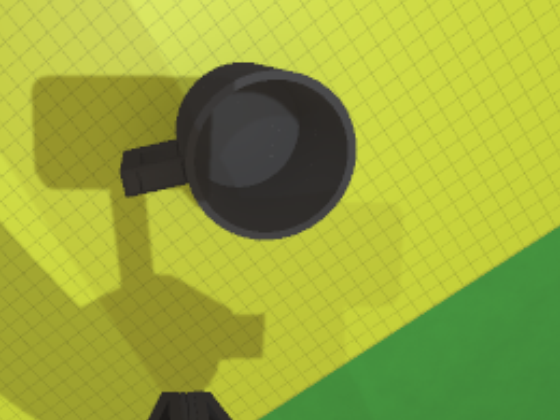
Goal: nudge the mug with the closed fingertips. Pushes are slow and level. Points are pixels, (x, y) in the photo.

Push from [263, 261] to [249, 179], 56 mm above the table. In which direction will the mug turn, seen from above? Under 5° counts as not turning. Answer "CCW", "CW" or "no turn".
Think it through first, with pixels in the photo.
In the photo, it goes mostly up.
The center of mass is at [238, 143]. Projected to the push's height, it's at [244, 150].
The push's line passes through the center of mass.
Pushing up, through the center of mass, slides it with almost no turn.
Answer: no turn
